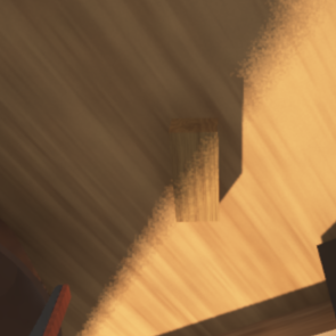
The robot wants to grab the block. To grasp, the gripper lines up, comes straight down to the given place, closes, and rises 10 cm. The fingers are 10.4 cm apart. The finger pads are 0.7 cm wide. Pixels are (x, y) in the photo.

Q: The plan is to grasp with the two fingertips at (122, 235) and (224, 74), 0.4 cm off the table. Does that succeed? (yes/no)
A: no
